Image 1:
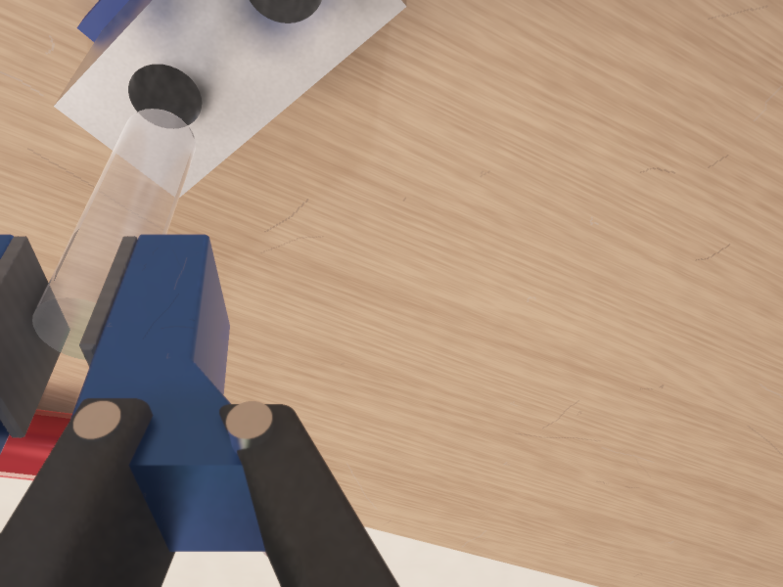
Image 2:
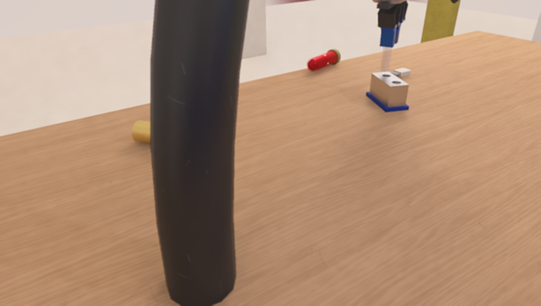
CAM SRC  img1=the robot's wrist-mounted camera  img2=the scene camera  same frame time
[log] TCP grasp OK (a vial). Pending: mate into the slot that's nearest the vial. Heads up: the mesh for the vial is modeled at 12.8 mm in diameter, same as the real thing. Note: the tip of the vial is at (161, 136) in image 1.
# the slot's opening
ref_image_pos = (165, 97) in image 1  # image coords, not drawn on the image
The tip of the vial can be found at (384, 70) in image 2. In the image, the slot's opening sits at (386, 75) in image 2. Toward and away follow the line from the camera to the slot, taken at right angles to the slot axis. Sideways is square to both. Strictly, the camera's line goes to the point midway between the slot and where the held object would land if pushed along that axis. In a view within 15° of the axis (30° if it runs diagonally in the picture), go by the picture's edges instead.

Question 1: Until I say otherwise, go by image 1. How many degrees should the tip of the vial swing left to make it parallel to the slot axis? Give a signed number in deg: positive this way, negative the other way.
0
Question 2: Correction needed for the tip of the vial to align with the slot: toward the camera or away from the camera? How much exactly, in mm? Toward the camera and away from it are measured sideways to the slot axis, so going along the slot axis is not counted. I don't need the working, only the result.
toward, 3 mm
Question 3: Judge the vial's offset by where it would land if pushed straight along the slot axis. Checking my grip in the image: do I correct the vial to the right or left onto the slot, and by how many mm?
Left, 2 mm
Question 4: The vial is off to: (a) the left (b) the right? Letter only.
b
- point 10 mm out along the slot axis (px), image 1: (152, 126)
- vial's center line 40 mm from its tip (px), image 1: (99, 288)
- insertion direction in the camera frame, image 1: [0.00, -0.70, 0.71]
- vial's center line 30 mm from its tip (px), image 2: (387, 51)
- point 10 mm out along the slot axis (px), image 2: (387, 69)
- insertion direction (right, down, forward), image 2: [0.01, 0.87, 0.49]
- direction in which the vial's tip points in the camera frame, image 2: [0.01, 0.87, 0.49]
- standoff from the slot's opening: 7 mm
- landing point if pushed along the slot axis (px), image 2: (383, 75)
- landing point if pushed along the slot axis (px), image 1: (170, 115)
